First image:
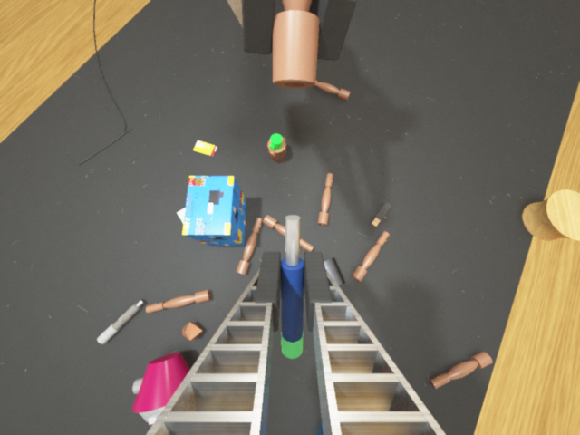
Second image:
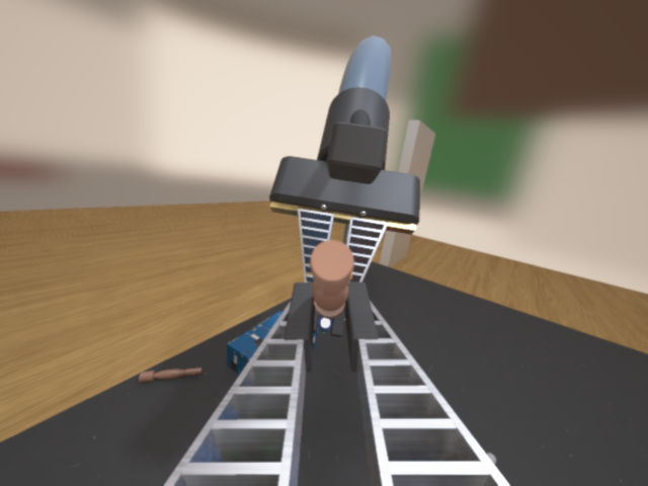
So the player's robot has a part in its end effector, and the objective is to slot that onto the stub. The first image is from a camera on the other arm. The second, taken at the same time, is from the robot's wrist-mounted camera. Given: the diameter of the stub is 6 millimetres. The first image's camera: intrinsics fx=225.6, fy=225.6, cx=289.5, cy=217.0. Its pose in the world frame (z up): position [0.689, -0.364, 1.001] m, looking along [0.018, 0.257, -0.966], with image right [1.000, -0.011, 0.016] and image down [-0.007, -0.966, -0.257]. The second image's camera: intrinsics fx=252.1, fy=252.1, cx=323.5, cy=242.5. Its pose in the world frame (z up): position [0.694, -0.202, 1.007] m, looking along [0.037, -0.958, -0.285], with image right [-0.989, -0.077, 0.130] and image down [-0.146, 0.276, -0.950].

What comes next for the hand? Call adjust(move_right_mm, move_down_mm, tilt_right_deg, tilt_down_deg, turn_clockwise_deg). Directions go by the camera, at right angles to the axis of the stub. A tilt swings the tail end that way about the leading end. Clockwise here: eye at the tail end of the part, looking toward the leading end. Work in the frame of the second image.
adjust(-1.0, 6.2, 2, 0, 0)
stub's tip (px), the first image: [292, 217]
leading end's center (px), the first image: [294, 84]
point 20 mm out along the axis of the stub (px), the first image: [293, 167]
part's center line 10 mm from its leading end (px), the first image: [295, 45]
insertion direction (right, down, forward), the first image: [0.00, 0.93, 0.36]
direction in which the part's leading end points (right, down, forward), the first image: [-0.03, 0.93, 0.37]
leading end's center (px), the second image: [329, 304]
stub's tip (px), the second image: [325, 322]
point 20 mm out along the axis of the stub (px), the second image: [326, 321]
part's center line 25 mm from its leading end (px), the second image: [329, 296]
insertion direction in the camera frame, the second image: [-0.01, 0.34, 0.94]
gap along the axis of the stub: 45.7 mm
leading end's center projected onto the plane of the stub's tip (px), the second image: [326, 312]
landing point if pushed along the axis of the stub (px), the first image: [293, 223]
